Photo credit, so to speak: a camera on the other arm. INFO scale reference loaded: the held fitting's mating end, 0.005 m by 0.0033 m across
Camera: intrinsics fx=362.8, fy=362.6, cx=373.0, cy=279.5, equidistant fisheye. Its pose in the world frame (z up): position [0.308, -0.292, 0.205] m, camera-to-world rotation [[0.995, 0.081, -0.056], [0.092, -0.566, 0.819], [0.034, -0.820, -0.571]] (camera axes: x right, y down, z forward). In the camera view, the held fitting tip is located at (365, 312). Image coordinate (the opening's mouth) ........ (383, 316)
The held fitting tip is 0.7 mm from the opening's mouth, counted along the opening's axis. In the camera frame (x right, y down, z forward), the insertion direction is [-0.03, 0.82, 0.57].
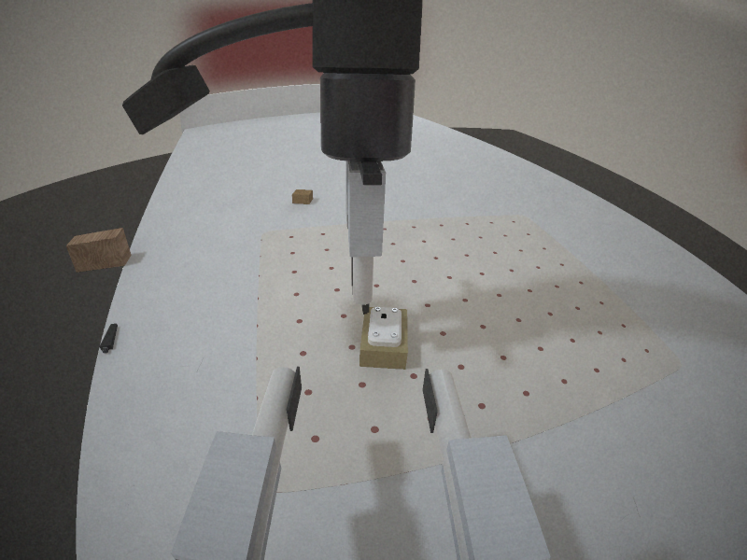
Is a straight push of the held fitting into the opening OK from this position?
Not yet. Twist the held fitting 9° clockwise, as seen from its rear end. Shift the held fitting 14.6 mm to the right and 2.6 mm toward the viewer. Then push it straight in.
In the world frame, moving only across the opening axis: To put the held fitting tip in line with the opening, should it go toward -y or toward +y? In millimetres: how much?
-y, 1.7 mm
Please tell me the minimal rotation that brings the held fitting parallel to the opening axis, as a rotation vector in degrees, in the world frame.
[0, 0, 0]
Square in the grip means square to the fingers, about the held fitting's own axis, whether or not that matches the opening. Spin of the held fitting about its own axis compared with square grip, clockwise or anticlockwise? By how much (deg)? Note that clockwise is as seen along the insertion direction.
Hard to tell from this view: somewhere between 19° clockwise and 37° anticlockwise. I'd look again from closer, or from another side.
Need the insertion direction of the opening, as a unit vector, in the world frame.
[0.00, 0.00, -1.00]
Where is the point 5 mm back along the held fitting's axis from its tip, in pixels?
(365, 307)
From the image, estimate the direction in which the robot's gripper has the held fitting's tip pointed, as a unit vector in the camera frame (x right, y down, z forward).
[-0.04, 0.82, 0.57]
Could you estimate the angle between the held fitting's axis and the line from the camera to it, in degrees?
50°
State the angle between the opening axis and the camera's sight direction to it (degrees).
50°
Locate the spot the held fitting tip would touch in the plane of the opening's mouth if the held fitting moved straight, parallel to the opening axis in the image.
(365, 313)
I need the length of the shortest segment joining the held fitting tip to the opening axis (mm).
14.8 mm
